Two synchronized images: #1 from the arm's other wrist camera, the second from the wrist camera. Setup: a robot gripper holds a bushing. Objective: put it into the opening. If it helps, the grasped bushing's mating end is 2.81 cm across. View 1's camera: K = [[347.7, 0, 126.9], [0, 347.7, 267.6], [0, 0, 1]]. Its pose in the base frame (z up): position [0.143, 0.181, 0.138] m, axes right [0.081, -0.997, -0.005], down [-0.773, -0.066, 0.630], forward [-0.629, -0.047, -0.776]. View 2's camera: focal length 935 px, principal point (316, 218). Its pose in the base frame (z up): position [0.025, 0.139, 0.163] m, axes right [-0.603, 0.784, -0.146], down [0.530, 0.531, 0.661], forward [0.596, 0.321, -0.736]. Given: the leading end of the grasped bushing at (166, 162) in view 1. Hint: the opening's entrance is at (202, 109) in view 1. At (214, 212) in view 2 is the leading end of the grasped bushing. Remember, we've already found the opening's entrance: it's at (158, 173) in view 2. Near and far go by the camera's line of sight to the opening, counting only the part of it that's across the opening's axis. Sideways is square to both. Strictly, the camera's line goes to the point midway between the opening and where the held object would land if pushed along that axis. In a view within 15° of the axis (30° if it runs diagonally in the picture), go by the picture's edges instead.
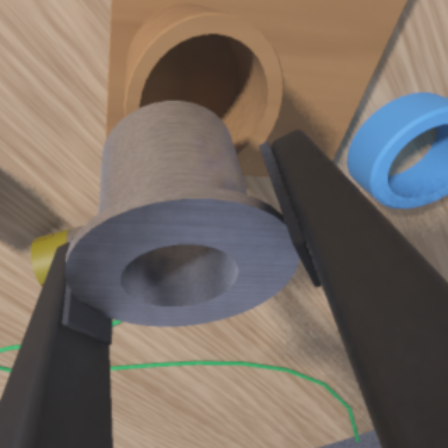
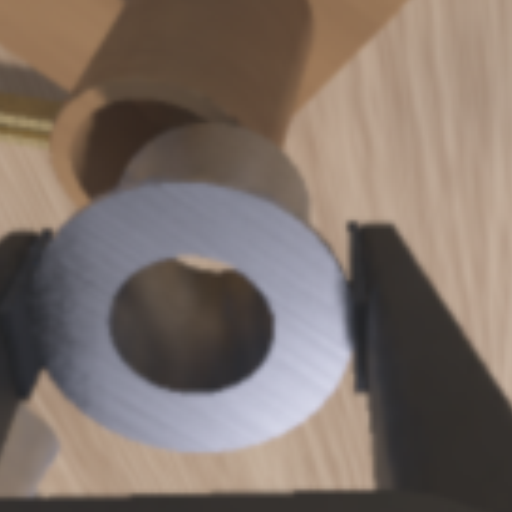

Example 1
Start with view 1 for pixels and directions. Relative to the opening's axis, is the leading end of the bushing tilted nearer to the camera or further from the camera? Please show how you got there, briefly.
Leading end at (166, 162)
20 mm back along its center line: (173, 234)
If it were straight, that would be at (176, 208)
The difference has a component of 25.6 px further from the camera
At about 4.79 px/mm, that's 25.6 / 4.79 = 5.3 mm
Its rear end leans asin(5.3 / 20) = 15° that way, so its leading end points nearer to the camera
=> nearer
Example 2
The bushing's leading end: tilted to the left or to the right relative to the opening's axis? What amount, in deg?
right, 7 degrees
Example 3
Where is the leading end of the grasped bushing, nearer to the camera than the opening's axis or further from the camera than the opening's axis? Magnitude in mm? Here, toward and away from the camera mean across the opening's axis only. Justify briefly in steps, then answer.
View 1: leading end at (166, 162), opening at (202, 109)
View 2: leading end at (214, 212), opening at (158, 173)
Let g be the gap along the axis, d the offset away from view 1's camera, and s the offset to the right in view 1
s ≈ -11.1 mm
In view 1 it looks 4.5 mm out along the axis: 0.31 g + 0.93 d + 0.19 s = 4.5
In view 2 it looks 2.0 mm out along the axis: 0.68 g - 0.7 d + 0.21 s = 2.0
Solving: g = 10.2 mm, d = 3.7 mm
=> further, 3.7 mm
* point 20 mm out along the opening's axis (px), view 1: (220, 140)
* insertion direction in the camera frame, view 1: [0.00, -0.63, 0.78]
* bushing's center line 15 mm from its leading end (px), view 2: (204, 264)
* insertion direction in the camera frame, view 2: [0.15, -0.66, 0.74]
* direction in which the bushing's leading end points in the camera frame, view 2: [-0.01, -0.46, 0.89]
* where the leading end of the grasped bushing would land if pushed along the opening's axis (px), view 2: (229, 169)
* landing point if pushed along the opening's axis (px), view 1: (162, 145)
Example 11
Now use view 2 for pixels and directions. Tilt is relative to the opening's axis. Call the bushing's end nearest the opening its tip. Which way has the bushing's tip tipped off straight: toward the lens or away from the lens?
Away from the lens, by 17°.
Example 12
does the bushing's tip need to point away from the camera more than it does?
no
